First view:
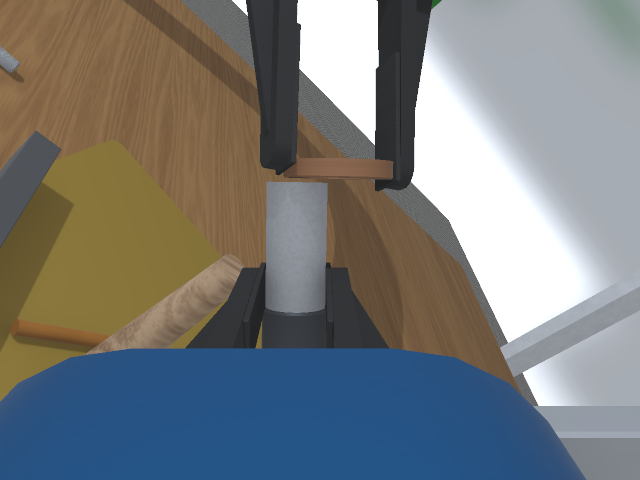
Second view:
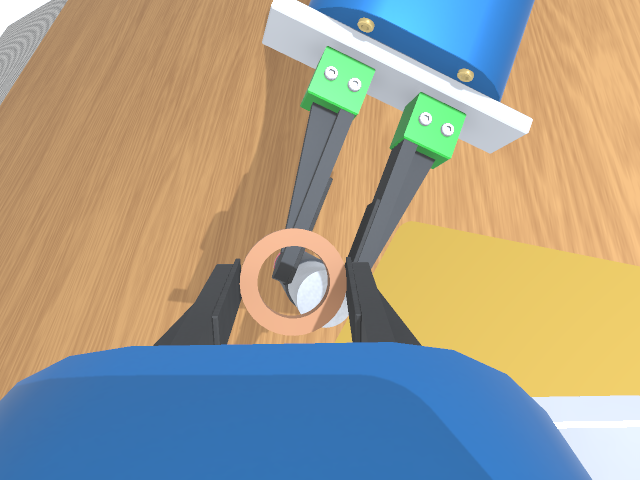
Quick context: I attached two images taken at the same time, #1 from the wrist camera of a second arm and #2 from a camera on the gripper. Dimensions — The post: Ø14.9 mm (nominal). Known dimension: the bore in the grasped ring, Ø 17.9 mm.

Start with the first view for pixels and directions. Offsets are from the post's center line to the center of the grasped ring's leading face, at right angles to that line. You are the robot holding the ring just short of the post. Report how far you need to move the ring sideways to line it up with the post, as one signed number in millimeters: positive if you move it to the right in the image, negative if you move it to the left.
-9.8 mm

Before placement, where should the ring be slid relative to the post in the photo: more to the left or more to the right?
It should be slid more to the left.

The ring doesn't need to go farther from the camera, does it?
Yes, it does.
